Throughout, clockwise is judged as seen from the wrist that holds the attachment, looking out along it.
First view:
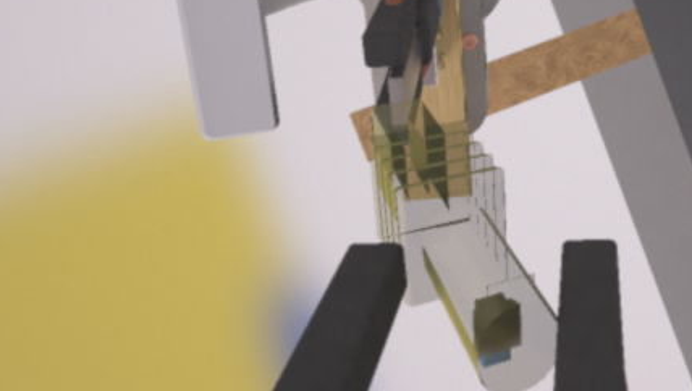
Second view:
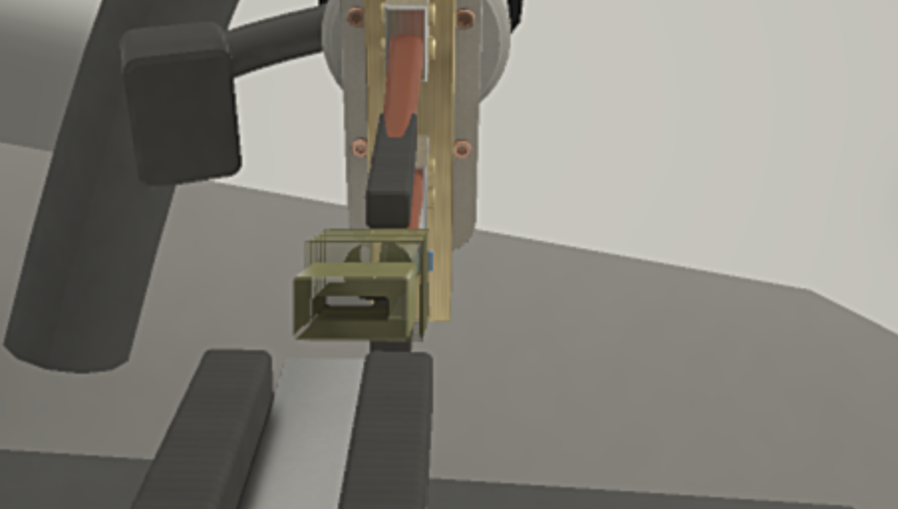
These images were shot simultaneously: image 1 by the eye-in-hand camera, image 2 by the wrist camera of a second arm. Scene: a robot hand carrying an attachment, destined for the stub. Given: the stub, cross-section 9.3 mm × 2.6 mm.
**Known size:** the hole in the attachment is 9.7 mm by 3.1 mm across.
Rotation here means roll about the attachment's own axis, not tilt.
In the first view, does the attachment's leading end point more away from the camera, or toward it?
away
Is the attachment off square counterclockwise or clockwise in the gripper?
clockwise
